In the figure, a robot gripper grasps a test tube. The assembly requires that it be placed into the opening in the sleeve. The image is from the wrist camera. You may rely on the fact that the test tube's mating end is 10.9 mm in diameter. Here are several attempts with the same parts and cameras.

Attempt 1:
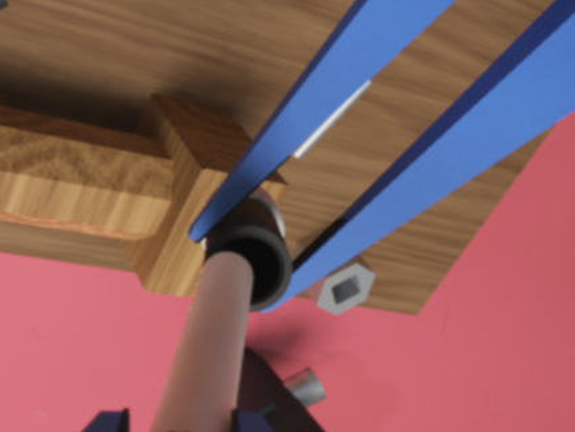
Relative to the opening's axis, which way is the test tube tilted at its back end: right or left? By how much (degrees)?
4° left
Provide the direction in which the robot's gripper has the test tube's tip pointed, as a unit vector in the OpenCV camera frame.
[0.15, -0.29, 0.94]

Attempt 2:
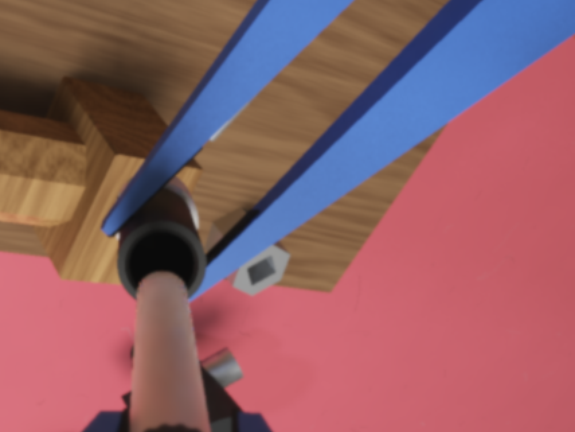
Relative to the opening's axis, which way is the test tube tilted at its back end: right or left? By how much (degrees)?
1° left
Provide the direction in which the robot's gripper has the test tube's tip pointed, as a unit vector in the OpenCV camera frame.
[0.00, -0.24, 0.97]

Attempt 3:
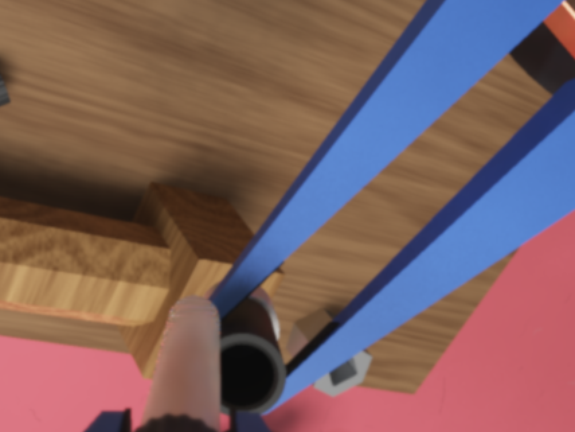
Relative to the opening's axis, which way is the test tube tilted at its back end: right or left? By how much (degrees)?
0°
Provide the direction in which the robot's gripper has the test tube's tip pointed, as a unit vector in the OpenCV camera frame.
[0.07, -0.17, 0.98]

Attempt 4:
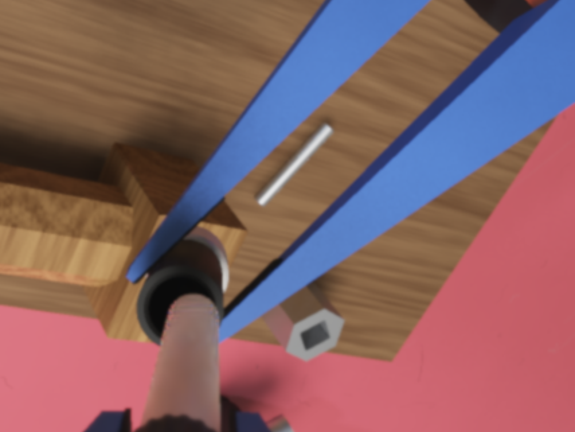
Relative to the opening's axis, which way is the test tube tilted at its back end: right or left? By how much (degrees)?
0°
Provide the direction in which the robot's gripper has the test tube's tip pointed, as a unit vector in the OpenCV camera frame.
[0.07, -0.17, 0.98]

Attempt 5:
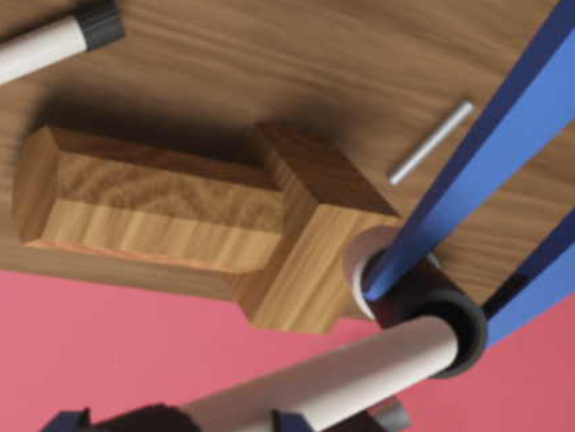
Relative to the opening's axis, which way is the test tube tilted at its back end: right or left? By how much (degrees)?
33° left
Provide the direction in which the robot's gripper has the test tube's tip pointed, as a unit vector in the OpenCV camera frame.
[0.61, -0.11, 0.79]

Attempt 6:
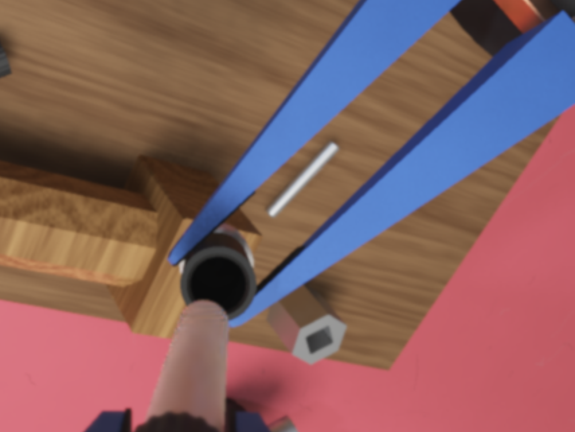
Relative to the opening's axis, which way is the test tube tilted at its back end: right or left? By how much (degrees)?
2° left
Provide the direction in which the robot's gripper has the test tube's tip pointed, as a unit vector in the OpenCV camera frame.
[0.10, -0.15, 0.98]

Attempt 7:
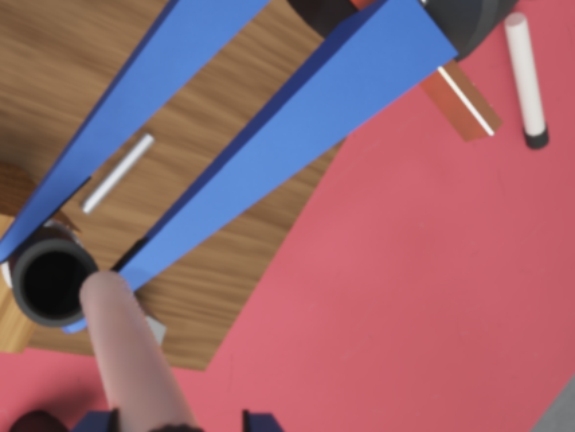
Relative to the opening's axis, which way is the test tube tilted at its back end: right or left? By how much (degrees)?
2° left
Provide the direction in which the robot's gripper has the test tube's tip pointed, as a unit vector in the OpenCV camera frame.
[-0.14, -0.24, 0.96]

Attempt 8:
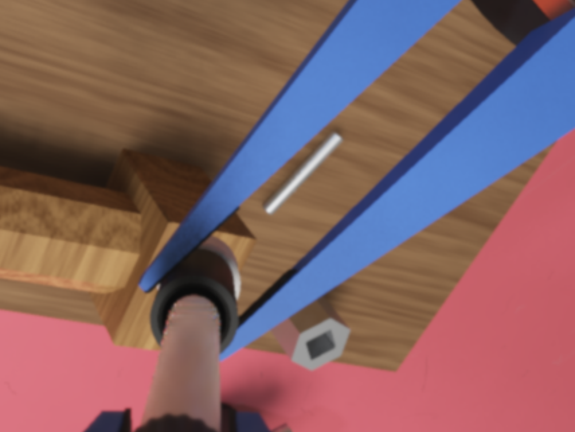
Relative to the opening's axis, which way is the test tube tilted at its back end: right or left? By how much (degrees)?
0°
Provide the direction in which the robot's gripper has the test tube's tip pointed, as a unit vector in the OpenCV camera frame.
[0.07, -0.17, 0.98]
